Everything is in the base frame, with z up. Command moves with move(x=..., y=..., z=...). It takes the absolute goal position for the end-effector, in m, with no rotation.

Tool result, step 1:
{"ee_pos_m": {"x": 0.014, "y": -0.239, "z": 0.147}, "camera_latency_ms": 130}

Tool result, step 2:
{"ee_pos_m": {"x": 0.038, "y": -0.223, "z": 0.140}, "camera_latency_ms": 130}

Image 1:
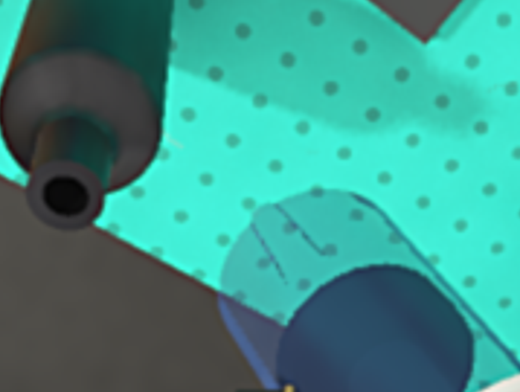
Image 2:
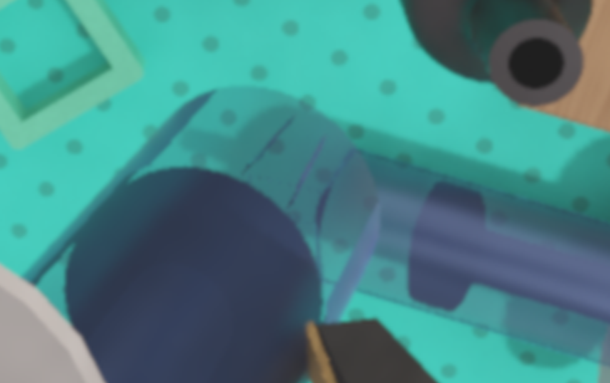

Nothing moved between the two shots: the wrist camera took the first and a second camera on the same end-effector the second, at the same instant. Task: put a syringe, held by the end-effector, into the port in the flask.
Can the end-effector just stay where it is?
move(x=0.038, y=-0.223, z=0.140)

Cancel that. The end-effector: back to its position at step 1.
move(x=0.014, y=-0.239, z=0.147)
